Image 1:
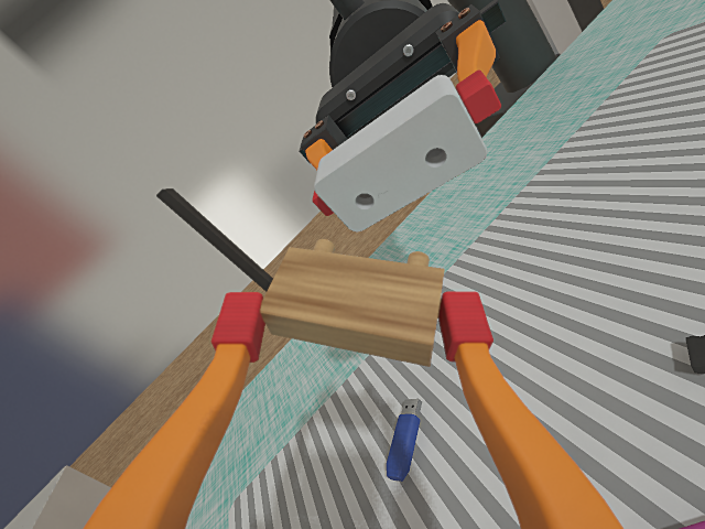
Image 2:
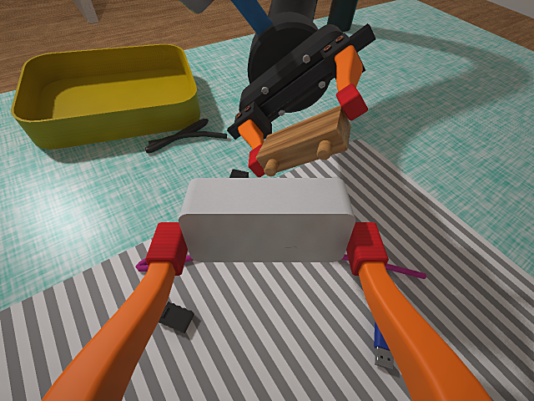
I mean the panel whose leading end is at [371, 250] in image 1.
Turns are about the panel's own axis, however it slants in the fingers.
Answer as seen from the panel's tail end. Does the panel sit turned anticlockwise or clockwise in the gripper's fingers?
Anticlockwise
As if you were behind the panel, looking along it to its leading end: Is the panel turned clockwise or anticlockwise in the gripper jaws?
Anticlockwise
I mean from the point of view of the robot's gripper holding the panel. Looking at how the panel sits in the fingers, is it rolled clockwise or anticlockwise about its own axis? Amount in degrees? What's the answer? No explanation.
6.0 degrees anticlockwise
